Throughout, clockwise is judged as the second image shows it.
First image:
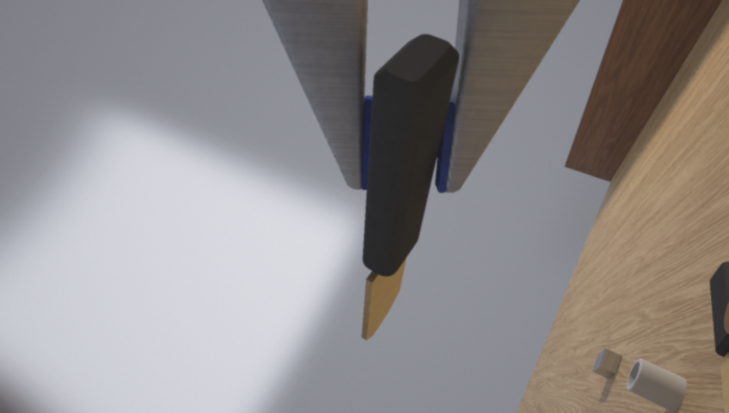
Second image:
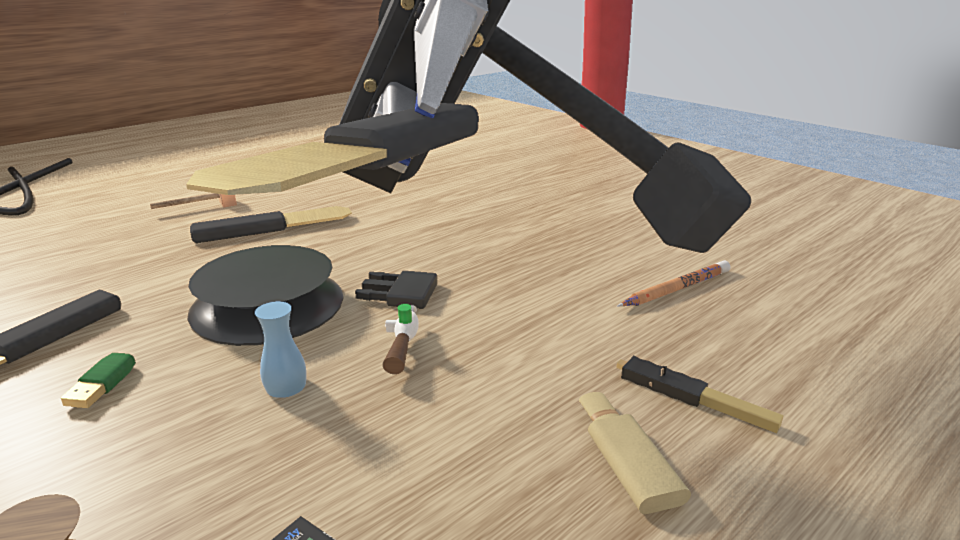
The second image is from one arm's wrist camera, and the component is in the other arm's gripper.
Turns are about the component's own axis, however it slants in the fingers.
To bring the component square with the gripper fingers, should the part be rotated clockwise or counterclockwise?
clockwise
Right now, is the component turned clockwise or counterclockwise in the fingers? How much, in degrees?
counterclockwise, 31°
